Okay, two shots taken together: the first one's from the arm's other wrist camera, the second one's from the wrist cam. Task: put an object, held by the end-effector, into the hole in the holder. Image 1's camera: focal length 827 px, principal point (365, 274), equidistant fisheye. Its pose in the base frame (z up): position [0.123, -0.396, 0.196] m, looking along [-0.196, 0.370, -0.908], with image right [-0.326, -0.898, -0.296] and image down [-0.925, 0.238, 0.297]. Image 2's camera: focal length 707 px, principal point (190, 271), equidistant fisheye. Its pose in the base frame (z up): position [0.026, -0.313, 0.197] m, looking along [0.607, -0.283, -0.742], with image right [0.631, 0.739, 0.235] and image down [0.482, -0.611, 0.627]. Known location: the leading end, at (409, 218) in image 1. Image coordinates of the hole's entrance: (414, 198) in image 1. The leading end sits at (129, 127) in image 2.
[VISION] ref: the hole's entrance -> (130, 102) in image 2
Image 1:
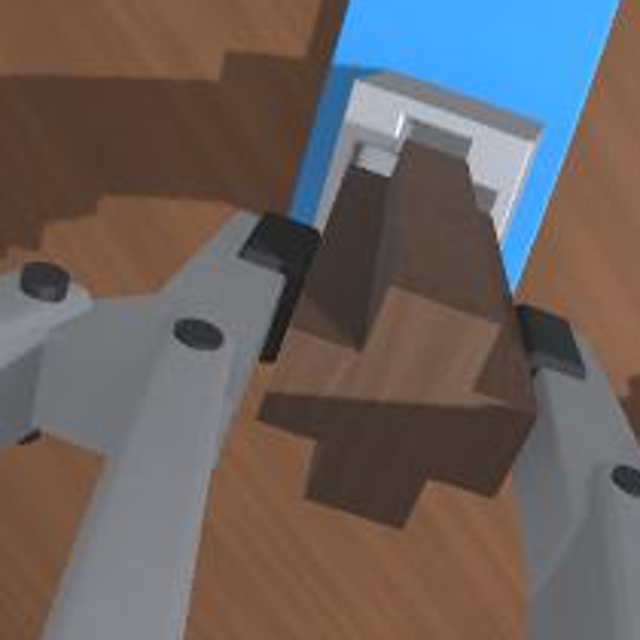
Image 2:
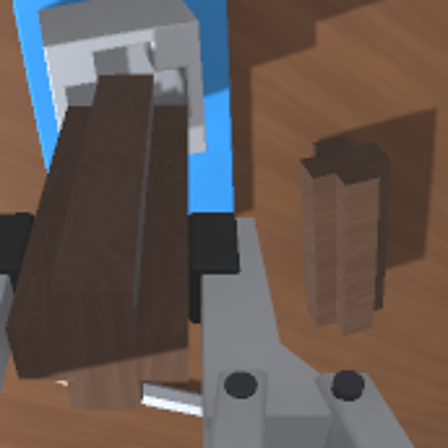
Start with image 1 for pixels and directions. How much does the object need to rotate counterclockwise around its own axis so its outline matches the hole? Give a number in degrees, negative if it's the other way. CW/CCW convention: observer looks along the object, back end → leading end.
4
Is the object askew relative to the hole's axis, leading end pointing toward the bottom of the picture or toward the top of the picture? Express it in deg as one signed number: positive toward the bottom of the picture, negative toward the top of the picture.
-3
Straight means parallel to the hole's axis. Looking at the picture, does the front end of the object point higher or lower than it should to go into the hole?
higher
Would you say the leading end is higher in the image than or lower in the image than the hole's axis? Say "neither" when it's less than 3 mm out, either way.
neither
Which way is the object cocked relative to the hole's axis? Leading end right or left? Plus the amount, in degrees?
13° left
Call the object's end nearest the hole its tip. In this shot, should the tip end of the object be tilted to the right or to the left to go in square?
It should be tilted to the right.
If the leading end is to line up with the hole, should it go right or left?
left
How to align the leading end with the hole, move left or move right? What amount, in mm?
2.4 mm left
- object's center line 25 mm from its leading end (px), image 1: (406, 265)
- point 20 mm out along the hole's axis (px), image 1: (387, 221)
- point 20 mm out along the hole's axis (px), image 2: (144, 139)
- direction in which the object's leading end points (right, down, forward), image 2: [0.00, -0.67, 0.75]
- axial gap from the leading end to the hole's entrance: 13.3 mm
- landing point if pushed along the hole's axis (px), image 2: (120, 103)
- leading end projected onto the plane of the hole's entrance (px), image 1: (425, 202)
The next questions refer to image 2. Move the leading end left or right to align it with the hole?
right
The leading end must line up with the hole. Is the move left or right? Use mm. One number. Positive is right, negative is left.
2.5
